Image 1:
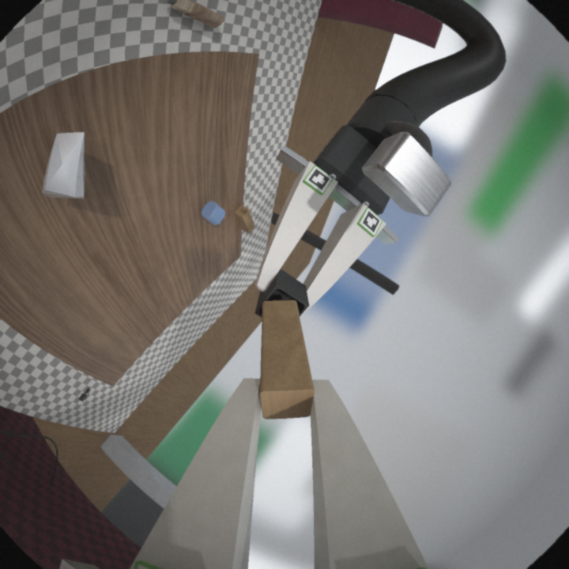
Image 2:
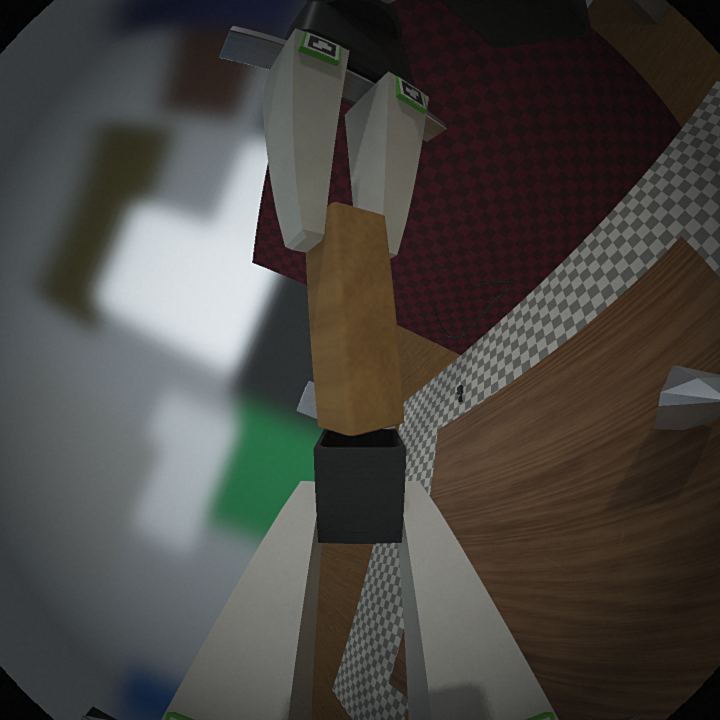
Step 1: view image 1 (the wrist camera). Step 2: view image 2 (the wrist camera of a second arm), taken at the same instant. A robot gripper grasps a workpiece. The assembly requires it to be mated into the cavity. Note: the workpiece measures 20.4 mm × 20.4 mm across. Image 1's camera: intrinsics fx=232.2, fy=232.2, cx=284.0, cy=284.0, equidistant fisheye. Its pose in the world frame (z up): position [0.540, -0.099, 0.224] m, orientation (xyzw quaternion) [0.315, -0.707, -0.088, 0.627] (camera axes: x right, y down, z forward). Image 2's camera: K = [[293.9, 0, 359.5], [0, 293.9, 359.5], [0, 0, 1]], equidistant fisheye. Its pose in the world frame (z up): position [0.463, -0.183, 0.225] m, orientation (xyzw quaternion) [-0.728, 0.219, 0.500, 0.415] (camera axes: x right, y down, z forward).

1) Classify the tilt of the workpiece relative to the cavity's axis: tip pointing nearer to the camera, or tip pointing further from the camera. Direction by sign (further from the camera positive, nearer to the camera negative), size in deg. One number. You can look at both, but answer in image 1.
-2
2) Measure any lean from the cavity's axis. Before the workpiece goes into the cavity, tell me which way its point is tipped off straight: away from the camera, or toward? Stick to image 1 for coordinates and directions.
Toward
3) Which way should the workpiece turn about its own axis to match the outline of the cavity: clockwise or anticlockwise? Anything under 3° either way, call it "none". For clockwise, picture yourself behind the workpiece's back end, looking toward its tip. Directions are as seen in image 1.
clockwise
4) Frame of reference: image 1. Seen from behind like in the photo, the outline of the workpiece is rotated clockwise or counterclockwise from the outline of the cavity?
counterclockwise
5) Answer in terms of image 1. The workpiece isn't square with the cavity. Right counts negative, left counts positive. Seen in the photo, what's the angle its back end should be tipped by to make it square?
4°
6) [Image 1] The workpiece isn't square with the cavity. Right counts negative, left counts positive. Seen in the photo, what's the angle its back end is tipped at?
-4°
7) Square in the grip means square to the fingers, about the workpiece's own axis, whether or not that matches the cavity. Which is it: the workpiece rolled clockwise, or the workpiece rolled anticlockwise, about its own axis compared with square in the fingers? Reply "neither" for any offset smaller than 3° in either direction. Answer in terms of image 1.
neither
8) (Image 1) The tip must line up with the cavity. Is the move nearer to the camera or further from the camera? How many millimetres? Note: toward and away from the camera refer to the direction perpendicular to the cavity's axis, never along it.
1.6 mm nearer
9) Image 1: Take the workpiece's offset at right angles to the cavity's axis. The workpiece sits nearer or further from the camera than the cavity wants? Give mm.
Further, 1.6 mm.
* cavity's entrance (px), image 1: [281, 309]
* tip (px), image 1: [279, 314]
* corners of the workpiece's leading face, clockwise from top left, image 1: [262, 300], [296, 300], [295, 327], [263, 328]
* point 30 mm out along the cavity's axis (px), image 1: [280, 338]
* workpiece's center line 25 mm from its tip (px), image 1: [281, 341]
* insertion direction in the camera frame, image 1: [0.01, -0.41, 0.91]
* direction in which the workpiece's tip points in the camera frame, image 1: [-0.06, -0.44, 0.89]
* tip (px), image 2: [360, 425]
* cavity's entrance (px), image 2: [359, 437]
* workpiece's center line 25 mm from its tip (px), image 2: [353, 344]
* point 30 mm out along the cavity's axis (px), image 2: [359, 338]
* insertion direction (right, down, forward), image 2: [0.00, 1.00, -0.02]
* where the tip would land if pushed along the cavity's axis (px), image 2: [360, 436]
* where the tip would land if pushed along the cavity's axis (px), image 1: [279, 311]
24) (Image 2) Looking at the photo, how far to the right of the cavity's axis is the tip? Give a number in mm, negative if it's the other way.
0.1
